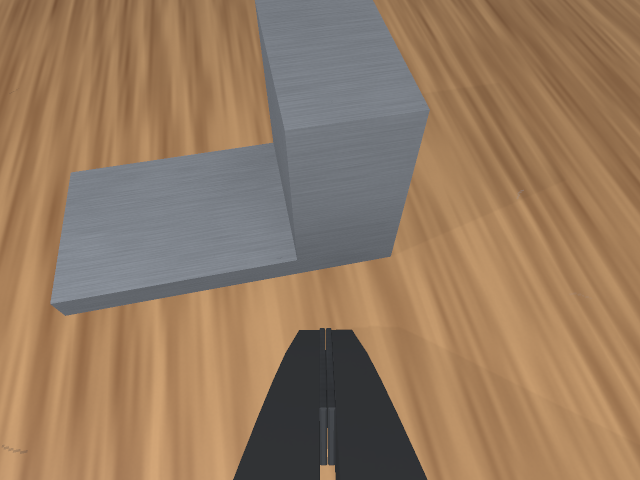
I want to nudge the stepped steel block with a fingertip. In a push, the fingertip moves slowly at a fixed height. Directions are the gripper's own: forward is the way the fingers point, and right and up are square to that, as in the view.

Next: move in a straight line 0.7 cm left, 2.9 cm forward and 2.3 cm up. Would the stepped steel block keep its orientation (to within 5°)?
Yes.

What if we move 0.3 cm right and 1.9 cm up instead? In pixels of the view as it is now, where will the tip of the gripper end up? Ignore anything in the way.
(335, 293)
